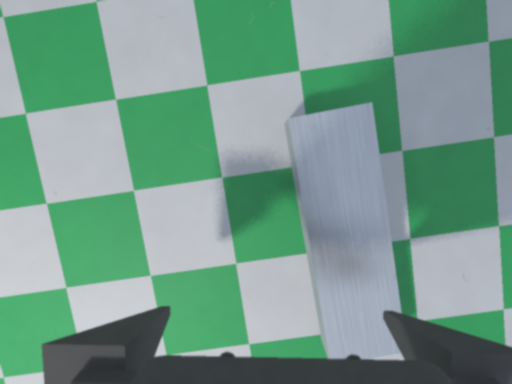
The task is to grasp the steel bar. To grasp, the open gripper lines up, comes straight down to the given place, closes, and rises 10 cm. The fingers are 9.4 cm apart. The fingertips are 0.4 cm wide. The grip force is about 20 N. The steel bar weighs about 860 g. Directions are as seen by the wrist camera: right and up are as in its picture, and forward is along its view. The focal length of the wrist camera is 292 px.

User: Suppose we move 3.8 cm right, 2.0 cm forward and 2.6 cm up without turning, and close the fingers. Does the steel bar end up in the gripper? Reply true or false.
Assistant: true
